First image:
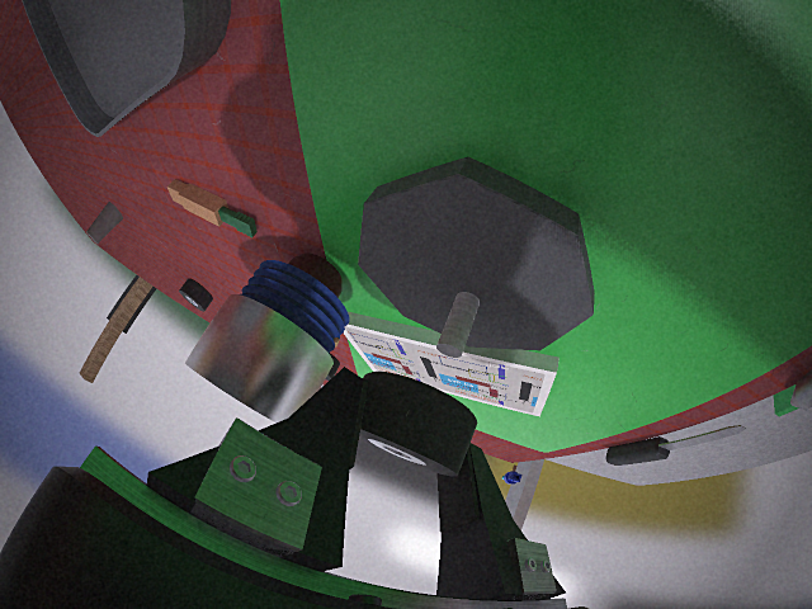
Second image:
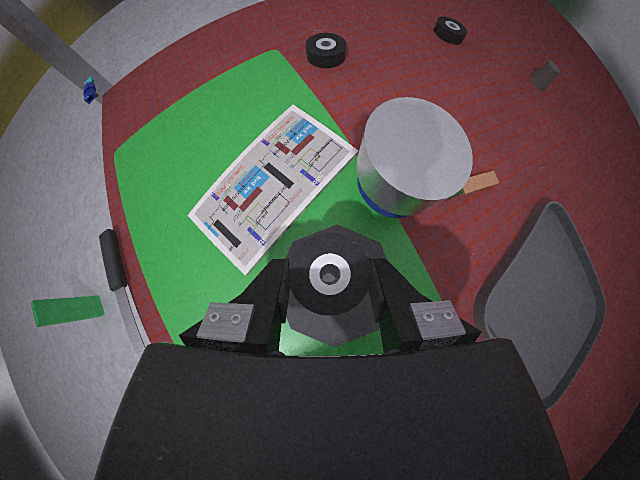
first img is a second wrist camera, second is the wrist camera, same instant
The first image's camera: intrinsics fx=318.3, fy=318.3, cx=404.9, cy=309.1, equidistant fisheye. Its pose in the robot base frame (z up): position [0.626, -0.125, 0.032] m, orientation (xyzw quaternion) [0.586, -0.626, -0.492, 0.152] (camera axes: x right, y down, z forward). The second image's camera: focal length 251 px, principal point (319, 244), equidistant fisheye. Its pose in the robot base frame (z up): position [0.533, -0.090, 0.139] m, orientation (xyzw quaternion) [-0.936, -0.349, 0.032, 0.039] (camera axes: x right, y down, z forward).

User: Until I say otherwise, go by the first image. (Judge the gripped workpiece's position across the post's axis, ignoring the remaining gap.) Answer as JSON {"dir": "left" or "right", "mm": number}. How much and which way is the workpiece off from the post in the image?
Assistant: {"dir": "left", "mm": 2.5}
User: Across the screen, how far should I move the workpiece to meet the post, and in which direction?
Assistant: 2.5 mm to the right
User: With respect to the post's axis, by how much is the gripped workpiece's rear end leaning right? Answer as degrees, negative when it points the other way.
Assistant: -1
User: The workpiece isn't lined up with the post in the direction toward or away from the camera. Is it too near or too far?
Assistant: Too far
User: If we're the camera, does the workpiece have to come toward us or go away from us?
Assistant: toward us
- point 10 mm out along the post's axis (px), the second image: (328, 282)
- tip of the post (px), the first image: (448, 350)
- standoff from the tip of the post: 17.7 mm
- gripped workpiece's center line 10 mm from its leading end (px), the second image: (329, 273)
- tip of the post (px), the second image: (328, 281)
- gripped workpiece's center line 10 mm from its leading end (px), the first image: (406, 430)
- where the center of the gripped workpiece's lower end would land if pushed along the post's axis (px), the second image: (328, 272)
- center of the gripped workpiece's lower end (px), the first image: (419, 401)
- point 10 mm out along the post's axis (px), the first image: (438, 378)
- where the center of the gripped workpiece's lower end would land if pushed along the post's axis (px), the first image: (439, 353)
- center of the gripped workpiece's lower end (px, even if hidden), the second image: (328, 272)
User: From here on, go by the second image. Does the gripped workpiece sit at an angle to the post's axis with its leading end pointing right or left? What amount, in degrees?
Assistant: 2° left
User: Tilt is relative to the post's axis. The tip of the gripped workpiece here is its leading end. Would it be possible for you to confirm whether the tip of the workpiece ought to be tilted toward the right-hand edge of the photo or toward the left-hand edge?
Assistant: It ought to be tilted toward the right-hand edge.
